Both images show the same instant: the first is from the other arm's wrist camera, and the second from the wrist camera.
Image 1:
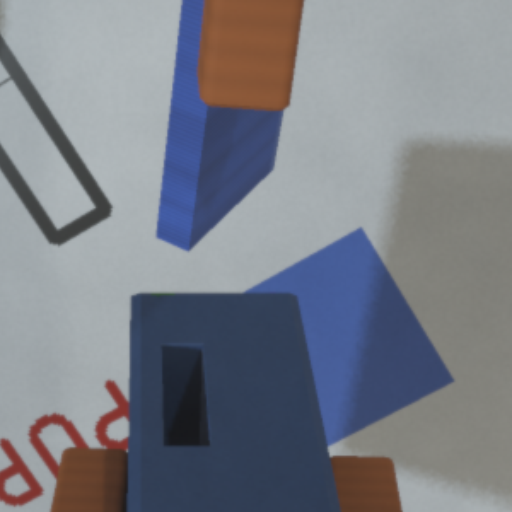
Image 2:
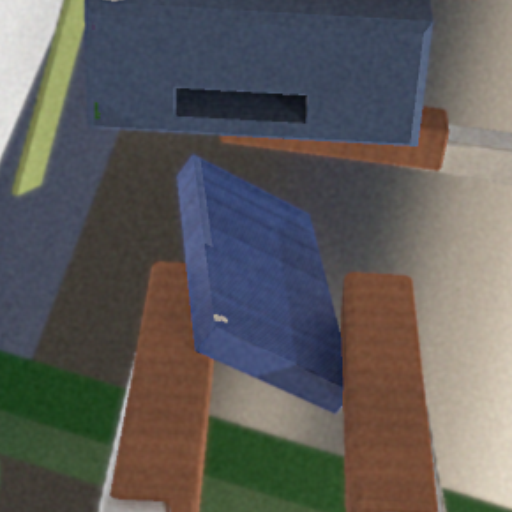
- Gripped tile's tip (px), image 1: (217, 203)
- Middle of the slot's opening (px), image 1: (184, 391)
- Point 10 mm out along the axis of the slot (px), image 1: (186, 321)
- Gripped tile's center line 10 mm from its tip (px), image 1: (228, 126)
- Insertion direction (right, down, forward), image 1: [-0.03, 0.88, 0.47]
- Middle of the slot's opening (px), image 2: (241, 106)
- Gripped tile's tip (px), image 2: (244, 194)
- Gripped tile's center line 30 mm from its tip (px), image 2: (270, 335)
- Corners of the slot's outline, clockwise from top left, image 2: (175, 88), (308, 96), (306, 124), (175, 116)
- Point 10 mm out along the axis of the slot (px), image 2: (237, 143)
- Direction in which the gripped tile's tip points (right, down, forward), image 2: [-0.14, -0.44, 0.89]
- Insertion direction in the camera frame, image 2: [0.01, -0.50, 0.87]
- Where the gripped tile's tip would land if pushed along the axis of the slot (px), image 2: (252, 90)
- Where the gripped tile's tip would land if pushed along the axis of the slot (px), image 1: (210, 399)
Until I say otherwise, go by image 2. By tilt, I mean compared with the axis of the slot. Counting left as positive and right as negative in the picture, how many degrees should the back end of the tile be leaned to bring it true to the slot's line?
8°
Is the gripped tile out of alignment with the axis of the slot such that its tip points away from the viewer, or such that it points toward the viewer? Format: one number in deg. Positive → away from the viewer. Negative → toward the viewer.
5
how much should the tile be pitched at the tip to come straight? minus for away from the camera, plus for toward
+5°
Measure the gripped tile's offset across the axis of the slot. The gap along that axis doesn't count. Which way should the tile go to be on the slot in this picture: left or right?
left
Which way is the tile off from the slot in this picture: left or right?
right
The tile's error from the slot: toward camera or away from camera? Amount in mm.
Toward camera, 3 mm.
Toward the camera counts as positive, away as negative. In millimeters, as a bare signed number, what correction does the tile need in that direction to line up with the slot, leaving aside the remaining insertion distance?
-3
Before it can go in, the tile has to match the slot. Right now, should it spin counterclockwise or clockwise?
counterclockwise
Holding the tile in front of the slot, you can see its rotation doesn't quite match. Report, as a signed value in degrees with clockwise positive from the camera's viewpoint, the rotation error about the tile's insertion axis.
+32 degrees
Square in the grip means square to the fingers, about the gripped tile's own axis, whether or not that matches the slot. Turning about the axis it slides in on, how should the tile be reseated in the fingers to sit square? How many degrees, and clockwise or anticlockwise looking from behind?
32 degrees anticlockwise
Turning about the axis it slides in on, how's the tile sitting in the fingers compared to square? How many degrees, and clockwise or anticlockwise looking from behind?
32 degrees clockwise
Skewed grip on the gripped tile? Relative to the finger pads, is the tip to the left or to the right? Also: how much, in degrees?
Left, 8°
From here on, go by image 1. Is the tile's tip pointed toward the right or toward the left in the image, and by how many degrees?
Toward the left, 5°
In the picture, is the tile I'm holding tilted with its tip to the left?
Yes
